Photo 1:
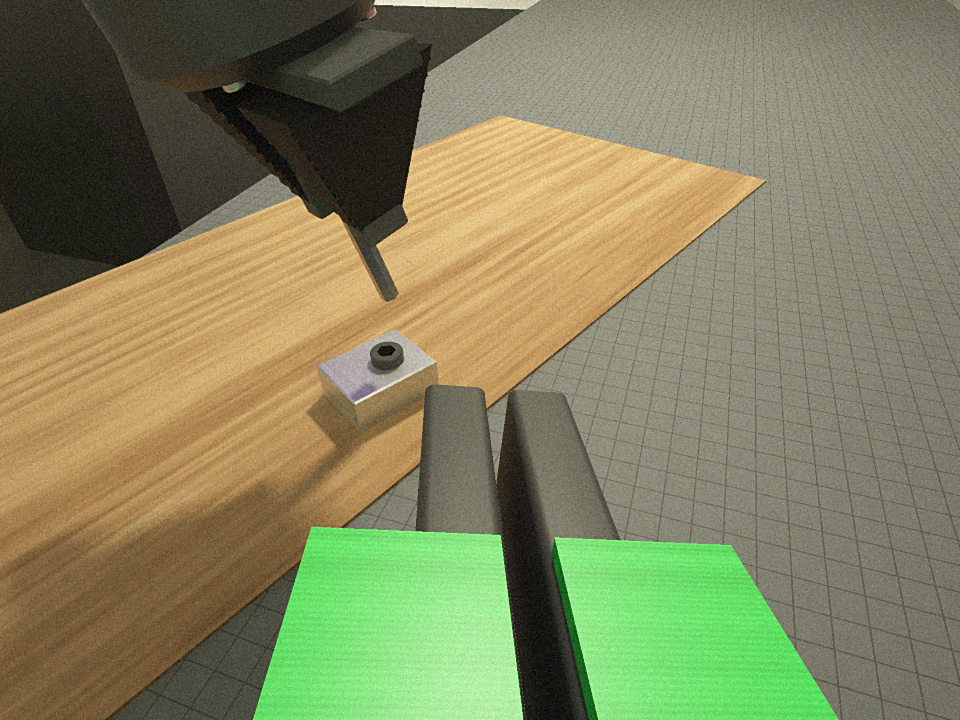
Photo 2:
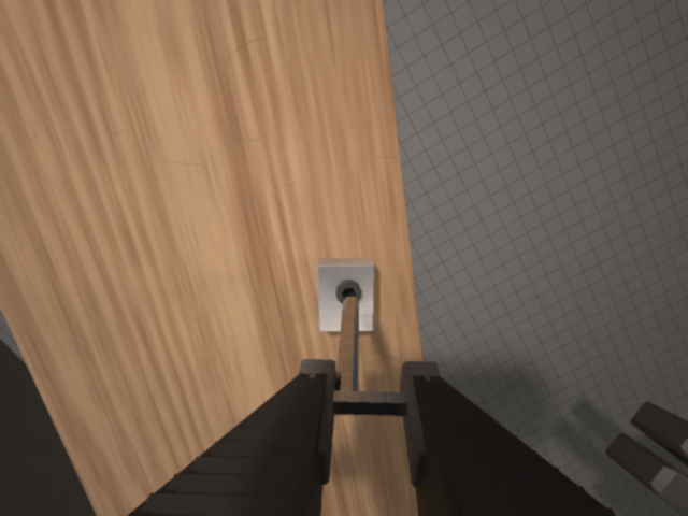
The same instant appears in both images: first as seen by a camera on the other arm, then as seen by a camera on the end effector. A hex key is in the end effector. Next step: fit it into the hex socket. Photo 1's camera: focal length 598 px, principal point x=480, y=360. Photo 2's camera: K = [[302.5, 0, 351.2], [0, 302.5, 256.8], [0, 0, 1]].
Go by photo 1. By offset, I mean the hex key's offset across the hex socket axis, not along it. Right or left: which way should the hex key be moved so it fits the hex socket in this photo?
left

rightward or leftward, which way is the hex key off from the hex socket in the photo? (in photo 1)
rightward

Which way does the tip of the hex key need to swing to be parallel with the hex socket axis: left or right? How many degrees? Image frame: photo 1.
Left, 14.7 degrees

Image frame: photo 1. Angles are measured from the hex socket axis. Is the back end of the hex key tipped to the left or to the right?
left

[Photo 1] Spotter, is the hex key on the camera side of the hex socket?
No

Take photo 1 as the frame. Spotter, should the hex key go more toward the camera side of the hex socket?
Yes
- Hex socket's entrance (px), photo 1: x=386, y=350
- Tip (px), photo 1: x=390, y=296
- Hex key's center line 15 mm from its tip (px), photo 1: x=373, y=262
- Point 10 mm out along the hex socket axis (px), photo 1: x=382, y=328
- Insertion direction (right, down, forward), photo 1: [0.03, 0.77, 0.63]
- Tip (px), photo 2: x=350, y=302
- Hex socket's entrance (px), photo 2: x=348, y=294
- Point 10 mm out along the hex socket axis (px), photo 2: x=349, y=302
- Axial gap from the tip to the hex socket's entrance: 21.2 mm
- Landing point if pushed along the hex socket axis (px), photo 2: x=349, y=284
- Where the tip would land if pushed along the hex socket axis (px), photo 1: x=397, y=345

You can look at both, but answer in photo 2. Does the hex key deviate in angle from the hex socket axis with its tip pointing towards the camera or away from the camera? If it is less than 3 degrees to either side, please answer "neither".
Towards

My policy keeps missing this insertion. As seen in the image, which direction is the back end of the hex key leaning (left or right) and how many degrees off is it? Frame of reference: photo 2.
Left, 4.8 degrees

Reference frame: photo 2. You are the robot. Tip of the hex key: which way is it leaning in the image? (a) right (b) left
a
